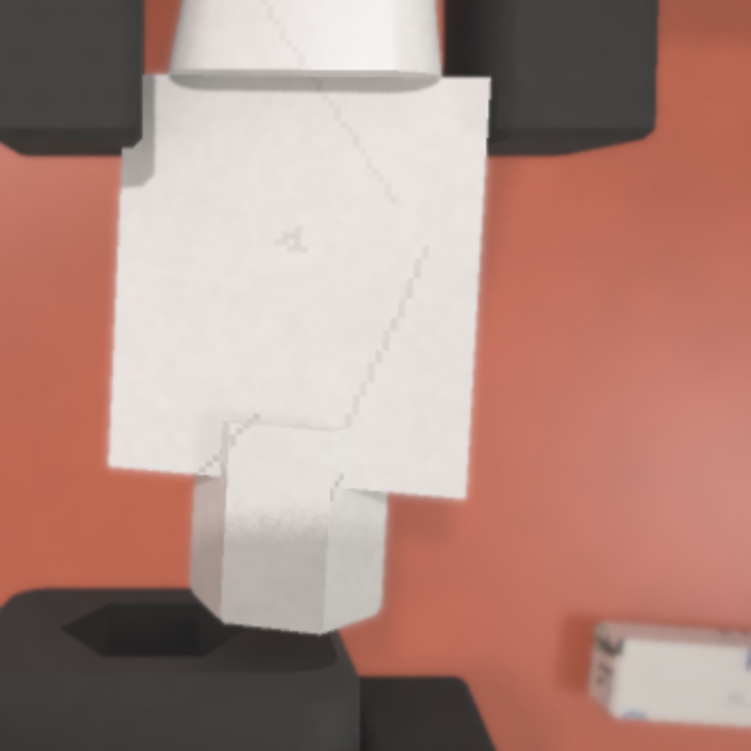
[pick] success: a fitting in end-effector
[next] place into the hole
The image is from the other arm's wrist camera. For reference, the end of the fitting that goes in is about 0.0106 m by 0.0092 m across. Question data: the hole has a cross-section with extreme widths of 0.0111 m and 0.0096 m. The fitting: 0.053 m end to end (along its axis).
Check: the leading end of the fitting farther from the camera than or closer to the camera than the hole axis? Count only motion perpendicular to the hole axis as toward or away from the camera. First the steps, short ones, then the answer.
Tip at [283, 604], hole at [153, 628]
Gap along the axis ≈ 2.7 mm
Pushed straight in, it lands at [282, 652]
Its miss has a component of 22.0 px closer to the camera
Scale that way ≈ 5.93 px/mm
Offset = 22.0 / 5.93 = 3.7 mm
Answer: Closer
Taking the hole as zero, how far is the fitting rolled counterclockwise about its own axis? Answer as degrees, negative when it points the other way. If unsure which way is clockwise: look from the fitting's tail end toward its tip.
-14
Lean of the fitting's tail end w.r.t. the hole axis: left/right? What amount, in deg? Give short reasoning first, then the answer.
Tip at [283, 604]
30 mm back along its center line: [311, 53]
If it were straight, that would be at [286, 52]
The difference has a component of 25.3 px right
At about 18.73 px/mm, that's 25.3 / 18.73 = 1.4 mm
Its tail end leans asin(1.4 / 30) = 3° that way, so its tip points left
Answer: Right, 3°
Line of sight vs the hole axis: 72°
